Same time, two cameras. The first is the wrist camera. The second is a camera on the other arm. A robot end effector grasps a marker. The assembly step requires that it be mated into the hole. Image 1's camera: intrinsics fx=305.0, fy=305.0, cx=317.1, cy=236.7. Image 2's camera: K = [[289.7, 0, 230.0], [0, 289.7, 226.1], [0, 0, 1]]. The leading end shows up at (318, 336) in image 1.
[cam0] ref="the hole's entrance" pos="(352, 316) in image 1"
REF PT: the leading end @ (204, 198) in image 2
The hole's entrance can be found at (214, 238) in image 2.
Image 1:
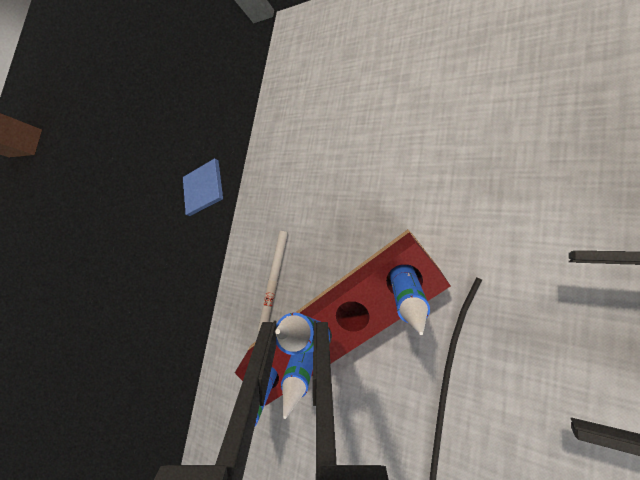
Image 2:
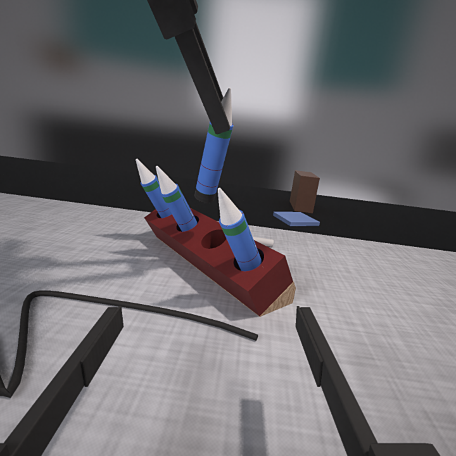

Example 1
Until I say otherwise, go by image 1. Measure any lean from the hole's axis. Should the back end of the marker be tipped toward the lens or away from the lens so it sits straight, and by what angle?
Away from the lens, 33°
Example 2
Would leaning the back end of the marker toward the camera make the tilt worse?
Yes
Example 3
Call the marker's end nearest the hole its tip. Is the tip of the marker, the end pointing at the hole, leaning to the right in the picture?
Yes
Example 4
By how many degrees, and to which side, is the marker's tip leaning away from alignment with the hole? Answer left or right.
7 degrees, right
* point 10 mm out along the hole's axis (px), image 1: (351, 323)
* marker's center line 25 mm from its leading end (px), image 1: (311, 335)
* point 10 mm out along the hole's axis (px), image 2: (210, 230)
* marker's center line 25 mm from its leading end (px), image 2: (210, 173)
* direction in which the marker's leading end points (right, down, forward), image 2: [-0.25, 0.79, 0.57]
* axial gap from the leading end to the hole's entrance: 3.15 cm
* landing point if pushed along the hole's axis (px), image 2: (216, 224)
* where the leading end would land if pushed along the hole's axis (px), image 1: (324, 313)
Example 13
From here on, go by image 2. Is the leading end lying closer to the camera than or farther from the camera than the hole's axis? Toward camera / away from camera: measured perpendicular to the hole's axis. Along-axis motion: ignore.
farther
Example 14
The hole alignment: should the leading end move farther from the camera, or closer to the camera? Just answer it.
closer
